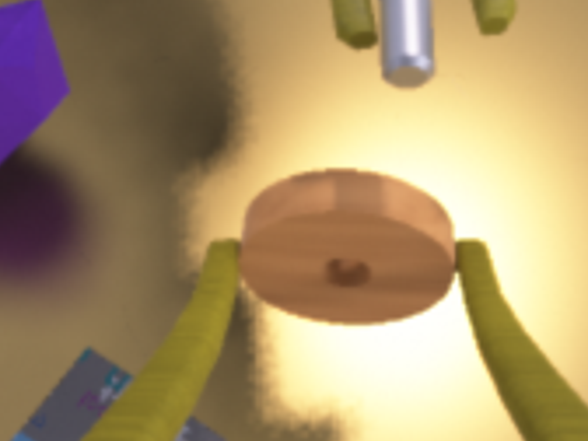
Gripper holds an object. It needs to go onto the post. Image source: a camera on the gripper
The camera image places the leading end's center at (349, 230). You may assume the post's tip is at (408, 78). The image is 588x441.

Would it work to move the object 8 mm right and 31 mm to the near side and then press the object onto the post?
Not yet. Swing the object's rear end 3.4° right and 2.9° to the far side, pivoting on its leading end. Then make that move, and slide it straight on.
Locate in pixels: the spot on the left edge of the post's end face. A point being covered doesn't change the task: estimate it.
(389, 78)
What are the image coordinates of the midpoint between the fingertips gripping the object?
(347, 249)
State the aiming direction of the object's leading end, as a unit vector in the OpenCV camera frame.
[0.08, -0.80, 0.60]
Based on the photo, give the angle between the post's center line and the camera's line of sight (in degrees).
51.4°
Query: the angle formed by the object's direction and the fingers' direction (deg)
35.1°
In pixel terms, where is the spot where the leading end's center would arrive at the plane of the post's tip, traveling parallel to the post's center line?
(349, 222)
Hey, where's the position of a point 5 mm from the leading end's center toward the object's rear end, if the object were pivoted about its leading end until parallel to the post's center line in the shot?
(349, 262)
